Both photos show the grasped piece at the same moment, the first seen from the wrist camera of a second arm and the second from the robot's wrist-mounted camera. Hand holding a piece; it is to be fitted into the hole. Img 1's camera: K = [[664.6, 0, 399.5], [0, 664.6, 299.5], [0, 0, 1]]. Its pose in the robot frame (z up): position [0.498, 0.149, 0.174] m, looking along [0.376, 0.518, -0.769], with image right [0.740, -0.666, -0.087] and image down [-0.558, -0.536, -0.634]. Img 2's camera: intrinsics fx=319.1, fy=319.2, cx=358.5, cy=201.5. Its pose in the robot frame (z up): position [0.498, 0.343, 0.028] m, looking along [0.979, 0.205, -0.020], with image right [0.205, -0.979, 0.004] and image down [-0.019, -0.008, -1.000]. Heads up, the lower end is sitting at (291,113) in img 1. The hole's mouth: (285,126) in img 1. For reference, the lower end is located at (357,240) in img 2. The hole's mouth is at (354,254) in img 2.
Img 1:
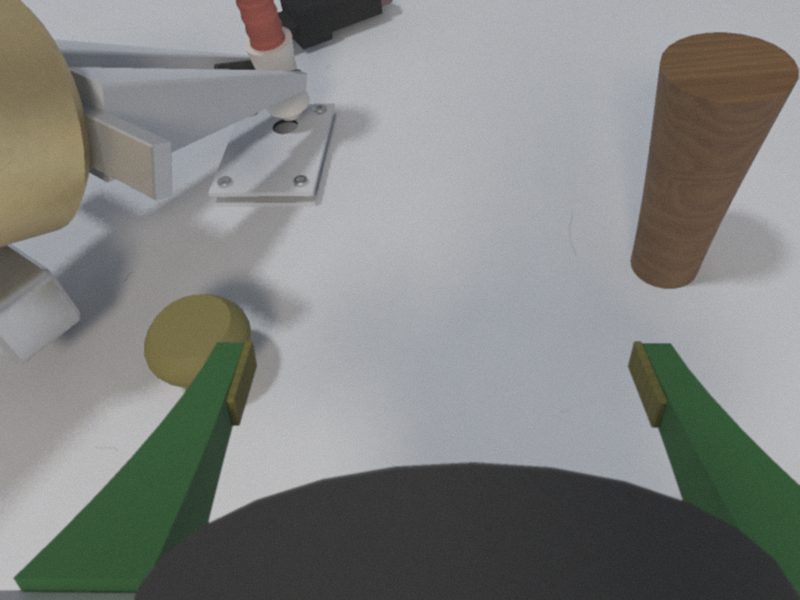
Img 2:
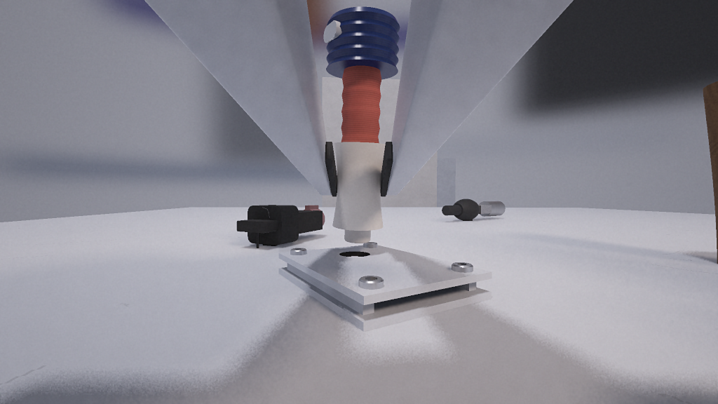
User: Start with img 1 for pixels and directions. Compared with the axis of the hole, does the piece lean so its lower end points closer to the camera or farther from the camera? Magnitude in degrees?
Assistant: Farther, 4°
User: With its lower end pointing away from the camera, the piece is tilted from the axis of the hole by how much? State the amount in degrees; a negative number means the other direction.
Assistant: 4
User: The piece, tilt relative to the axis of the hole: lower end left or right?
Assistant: Right
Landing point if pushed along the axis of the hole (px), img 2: (357,252)
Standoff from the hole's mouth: 4.3 mm
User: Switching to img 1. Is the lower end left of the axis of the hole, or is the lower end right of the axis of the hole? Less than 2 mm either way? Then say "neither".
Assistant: Right
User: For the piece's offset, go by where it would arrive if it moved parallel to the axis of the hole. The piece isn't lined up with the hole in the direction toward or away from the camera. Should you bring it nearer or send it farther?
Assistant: Nearer
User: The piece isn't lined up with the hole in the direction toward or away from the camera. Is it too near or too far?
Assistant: Too far
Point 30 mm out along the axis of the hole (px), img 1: (268,62)
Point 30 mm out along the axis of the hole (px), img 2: (355,169)
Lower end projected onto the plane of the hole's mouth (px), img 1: (293,121)
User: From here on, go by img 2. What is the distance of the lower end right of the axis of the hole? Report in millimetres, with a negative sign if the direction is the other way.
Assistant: 1.0
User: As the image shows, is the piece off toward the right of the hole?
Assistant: Yes
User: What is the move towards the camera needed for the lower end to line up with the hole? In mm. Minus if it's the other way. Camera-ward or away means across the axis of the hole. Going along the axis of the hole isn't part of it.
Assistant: 4.1
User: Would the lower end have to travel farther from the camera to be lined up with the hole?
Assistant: No
